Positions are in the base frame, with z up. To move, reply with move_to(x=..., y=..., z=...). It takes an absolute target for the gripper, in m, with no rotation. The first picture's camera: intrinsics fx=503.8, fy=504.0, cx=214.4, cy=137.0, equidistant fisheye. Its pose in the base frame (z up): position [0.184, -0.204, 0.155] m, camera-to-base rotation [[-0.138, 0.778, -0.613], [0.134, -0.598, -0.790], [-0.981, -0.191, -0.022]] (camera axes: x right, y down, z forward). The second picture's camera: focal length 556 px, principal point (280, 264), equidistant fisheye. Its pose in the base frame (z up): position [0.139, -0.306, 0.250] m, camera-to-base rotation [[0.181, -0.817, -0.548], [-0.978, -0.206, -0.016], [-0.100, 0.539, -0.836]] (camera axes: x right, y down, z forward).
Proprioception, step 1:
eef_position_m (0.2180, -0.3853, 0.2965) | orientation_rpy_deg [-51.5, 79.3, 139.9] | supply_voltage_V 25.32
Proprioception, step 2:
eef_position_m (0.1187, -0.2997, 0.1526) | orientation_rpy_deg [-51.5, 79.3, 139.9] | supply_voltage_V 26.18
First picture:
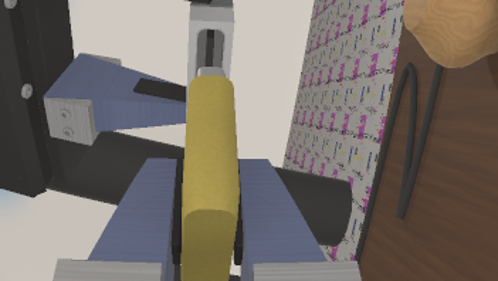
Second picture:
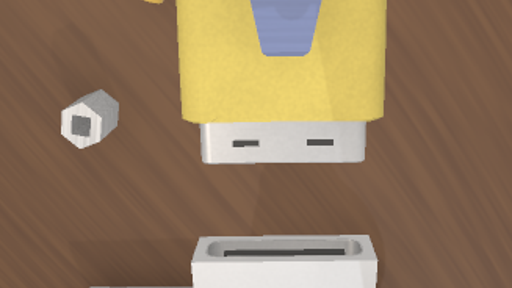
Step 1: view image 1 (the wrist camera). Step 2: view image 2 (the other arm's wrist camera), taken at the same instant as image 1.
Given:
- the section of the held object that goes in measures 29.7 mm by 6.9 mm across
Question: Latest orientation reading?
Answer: [-51.5, 79.3, 139.9]

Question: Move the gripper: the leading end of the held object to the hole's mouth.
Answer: move_to(x=0.1011, y=-0.3034, z=0.1547)
